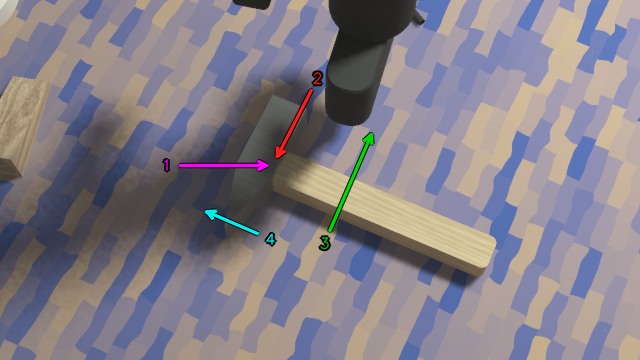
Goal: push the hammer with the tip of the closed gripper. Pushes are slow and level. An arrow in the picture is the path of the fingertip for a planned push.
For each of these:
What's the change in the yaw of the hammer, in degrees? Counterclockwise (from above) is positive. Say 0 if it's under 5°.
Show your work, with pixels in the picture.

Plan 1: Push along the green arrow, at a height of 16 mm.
Center of mass: (275, 163)
Path: (329, 230) to (371, 134)
Looking along the push, its line passes 57 mm right of the center of mass.
Pushing on the right turns it counterclockwise.
Answer: 55
